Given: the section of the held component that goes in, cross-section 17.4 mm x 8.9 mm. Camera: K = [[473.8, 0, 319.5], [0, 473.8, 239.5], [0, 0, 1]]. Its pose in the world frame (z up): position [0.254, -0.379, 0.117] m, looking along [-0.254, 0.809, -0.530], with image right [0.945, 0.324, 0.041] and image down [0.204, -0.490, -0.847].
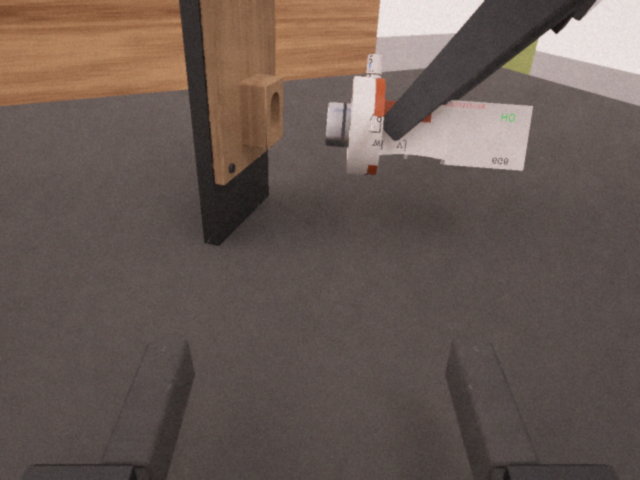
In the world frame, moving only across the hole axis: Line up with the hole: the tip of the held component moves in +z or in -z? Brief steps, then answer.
Move down in the image ≈ -1.2 mm, along [0.00, -0.32, -0.95]
Move away from the camera ≈ 1.4 mm, along [0.00, 0.95, -0.32]
z: -1.2 × -0.95 + 1.4 × -0.32 = 0.7 mm
=> +z
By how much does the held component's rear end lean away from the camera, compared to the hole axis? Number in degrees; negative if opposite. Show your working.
If it were straight, the held component would be seen about 74° from end-on
It's seen about 88° from end-on
Its rear end leans 88 - 74 = 14° away from the camera, so its tip points towards the camera
=> 14
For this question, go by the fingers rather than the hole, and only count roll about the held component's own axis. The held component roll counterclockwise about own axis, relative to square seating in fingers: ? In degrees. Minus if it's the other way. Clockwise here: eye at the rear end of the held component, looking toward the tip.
5
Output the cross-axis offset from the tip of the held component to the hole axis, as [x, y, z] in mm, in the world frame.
[0.0, 1.8, 0.7]
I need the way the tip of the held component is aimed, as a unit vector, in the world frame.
[-0.96, -0.26, 0.02]
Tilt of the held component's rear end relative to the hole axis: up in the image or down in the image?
up
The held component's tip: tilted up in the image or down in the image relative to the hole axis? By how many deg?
down, 4 degrees
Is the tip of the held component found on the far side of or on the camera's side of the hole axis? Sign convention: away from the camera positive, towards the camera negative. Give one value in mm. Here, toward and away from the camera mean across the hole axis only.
-1.4
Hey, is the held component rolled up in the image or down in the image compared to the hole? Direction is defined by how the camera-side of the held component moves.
up
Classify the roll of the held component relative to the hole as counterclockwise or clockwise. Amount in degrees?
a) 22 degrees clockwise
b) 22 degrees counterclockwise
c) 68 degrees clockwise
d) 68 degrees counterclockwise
a
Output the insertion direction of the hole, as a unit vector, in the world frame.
[-1.00, 0.00, 0.00]
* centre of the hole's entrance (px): (275, 113)
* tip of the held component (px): (327, 124)
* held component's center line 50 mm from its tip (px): (450, 133)
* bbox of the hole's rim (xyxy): [270, 91, 279, 133]
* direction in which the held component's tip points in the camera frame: [-1.00, -0.08, 0.02]
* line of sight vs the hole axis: 67 degrees
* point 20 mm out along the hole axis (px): (320, 119)
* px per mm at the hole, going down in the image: 2.4
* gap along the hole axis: 23.7 mm
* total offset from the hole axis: 1.9 mm
